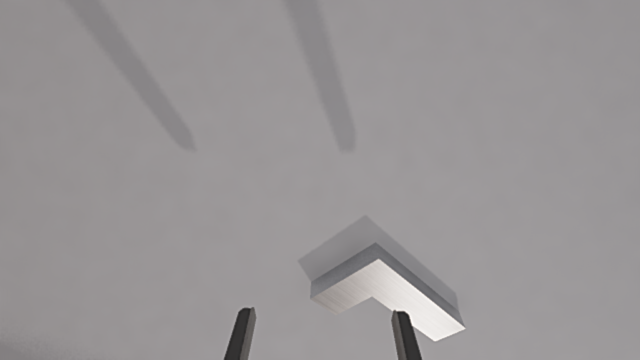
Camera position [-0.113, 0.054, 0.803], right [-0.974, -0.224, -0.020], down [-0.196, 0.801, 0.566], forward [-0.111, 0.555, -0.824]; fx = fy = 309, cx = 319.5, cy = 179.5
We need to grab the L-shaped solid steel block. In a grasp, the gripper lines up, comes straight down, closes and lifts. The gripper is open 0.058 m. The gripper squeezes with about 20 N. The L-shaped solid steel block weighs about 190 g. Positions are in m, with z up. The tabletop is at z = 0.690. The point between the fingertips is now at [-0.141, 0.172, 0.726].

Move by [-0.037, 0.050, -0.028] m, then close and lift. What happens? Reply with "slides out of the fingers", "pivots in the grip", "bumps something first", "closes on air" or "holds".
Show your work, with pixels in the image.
Open fingertips: [317, 324] and [413, 326]
Their height above the table: 0.008 m
Way in: a finger hits the L-shaped solid steel block at [416, 328].
Answer: bumps something first

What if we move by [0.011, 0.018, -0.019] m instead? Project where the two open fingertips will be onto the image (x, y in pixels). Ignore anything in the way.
[237, 293] and [352, 295]
